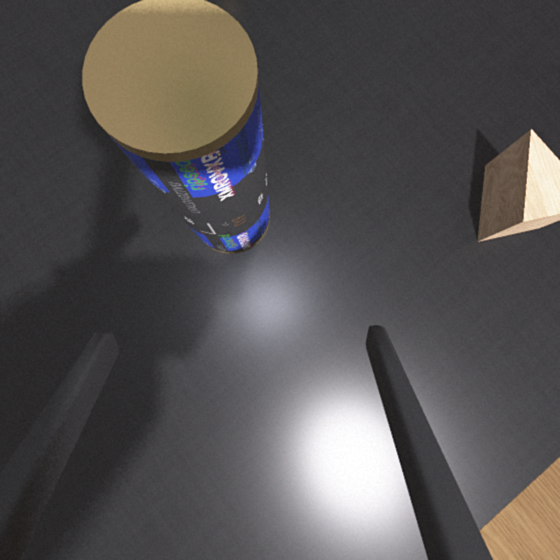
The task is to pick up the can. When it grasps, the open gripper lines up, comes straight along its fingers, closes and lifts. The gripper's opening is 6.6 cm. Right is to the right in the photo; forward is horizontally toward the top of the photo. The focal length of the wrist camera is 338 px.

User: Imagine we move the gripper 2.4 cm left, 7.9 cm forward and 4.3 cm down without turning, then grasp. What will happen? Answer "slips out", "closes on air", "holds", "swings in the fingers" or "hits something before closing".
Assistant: holds

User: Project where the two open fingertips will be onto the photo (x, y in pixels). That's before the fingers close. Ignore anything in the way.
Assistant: (119, 146) and (276, 143)

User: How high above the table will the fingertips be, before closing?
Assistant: 9.3 cm

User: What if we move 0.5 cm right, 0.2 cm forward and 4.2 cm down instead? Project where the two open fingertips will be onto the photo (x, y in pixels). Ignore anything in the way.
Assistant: (181, 330) and (351, 326)
